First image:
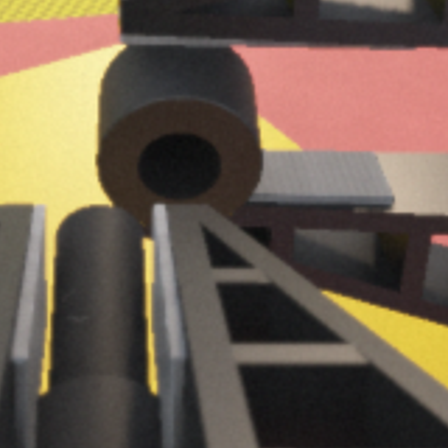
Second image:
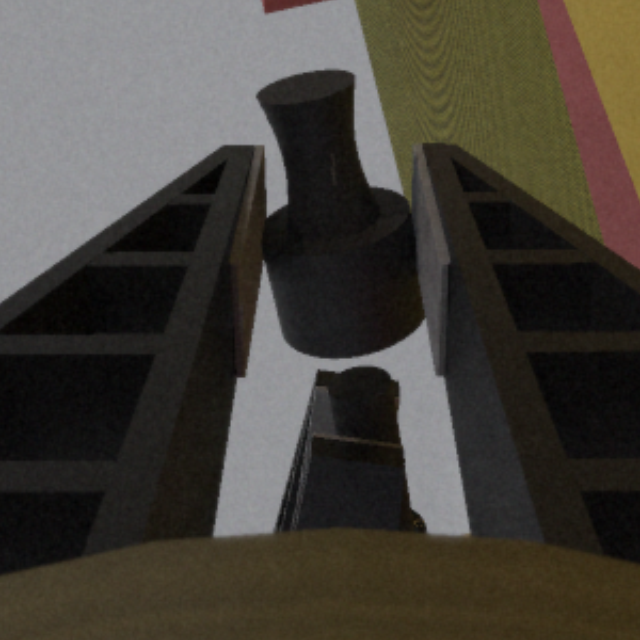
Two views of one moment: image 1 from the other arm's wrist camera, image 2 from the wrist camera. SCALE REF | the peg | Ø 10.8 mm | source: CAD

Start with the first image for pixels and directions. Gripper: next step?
Tilt the grasped part's tail end 2° further from the camera, pivoting on its leading end. Shift the grasped part 10.5 mm to the left and 2.4 mm nearer to the camera. Then slide it straight on.
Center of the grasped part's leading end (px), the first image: [179, 166]
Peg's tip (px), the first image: [99, 240]
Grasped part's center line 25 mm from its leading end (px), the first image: [175, 65]
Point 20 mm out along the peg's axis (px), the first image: [99, 148]
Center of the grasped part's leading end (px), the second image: [354, 317]
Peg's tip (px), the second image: [359, 383]
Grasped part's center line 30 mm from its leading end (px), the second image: [315, 134]
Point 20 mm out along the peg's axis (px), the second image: [342, 277]
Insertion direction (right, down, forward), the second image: [0.15, 0.93, 0.34]
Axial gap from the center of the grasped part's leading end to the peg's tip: 18.4 mm
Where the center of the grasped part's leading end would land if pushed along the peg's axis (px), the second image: [371, 419]
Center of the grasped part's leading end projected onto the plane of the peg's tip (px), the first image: [186, 252]
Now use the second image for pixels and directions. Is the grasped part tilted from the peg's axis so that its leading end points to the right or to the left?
Right
